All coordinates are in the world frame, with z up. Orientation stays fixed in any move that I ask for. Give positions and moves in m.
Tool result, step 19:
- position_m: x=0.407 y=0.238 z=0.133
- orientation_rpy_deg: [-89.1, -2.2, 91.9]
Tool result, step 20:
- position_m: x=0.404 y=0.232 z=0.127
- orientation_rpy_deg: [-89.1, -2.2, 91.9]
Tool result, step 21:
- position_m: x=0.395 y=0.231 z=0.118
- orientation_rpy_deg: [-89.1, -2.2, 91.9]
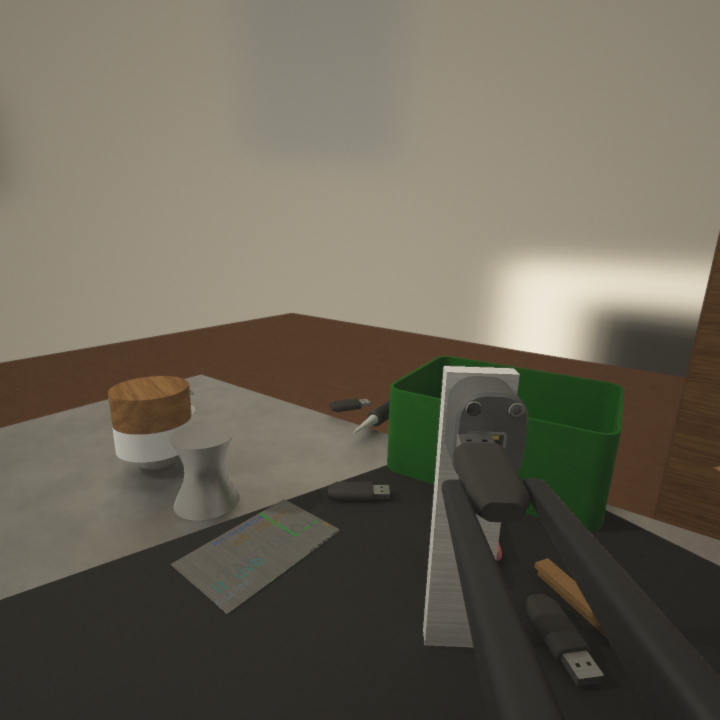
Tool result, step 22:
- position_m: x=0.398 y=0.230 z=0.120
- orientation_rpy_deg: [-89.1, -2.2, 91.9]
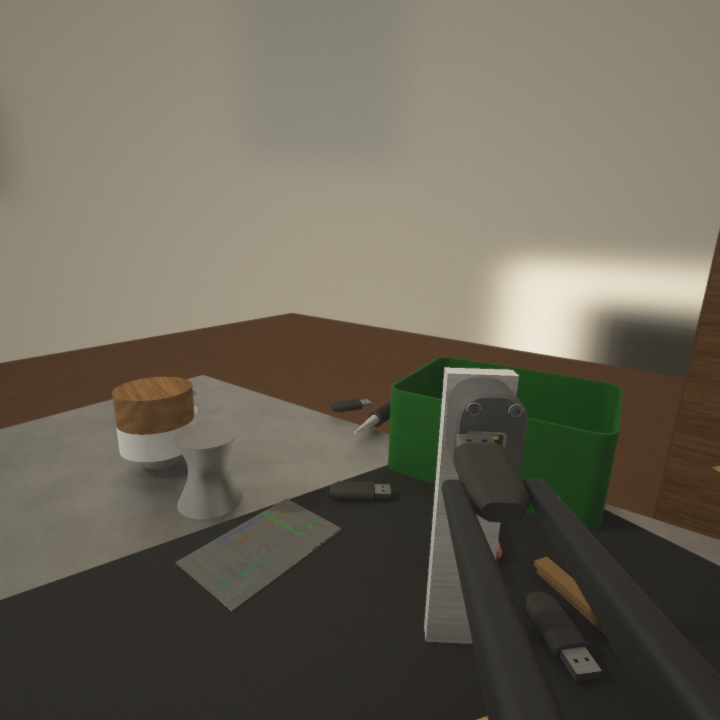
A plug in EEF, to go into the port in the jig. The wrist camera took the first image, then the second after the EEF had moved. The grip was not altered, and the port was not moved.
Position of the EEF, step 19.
x=0.407 y=0.238 z=0.133

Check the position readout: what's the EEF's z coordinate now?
0.120 m

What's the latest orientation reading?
[-89.1, -2.2, 91.9]
